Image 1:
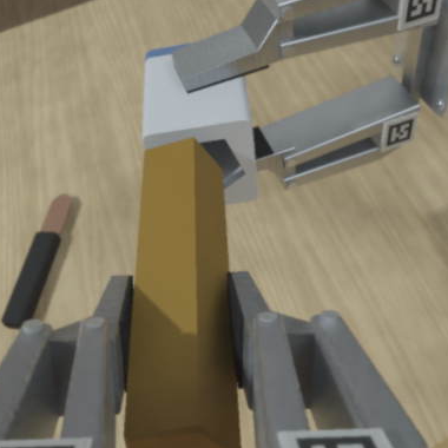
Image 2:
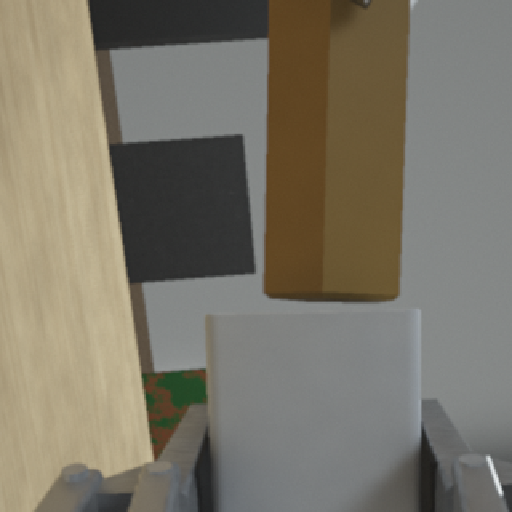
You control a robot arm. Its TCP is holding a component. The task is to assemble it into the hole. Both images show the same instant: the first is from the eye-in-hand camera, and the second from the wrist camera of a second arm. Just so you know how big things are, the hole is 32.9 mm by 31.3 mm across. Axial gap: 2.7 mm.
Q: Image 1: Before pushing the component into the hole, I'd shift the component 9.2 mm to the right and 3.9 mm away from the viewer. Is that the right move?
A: No. Tilt the component's rear end 3° away from the viewer, pivoting on its leading end. Twist it 8° clockwise, as seen from its rear end. Then make that move, and push it straight in.
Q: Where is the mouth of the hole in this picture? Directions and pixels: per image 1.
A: (203, 170)
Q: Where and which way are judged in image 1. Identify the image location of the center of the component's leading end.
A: (180, 168)
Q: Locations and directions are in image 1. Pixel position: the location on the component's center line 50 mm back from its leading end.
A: (179, 265)
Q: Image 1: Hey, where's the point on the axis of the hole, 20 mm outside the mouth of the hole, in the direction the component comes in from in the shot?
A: (205, 206)
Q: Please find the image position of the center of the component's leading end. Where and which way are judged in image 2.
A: (333, 300)
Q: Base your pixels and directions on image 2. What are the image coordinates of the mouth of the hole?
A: (312, 312)
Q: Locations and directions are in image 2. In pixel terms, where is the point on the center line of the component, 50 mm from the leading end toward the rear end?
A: (339, 80)
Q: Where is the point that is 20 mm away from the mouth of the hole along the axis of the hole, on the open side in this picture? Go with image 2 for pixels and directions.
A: (309, 221)
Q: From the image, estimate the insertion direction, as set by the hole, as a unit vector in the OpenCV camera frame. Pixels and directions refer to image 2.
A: [0.02, 0.99, 0.10]
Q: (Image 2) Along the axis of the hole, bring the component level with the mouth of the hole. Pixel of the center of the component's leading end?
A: (333, 312)
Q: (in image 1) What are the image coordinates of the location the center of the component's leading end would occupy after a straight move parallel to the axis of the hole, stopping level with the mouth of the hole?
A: (180, 163)
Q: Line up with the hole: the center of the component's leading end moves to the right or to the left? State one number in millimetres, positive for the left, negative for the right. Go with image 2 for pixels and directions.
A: 5.0
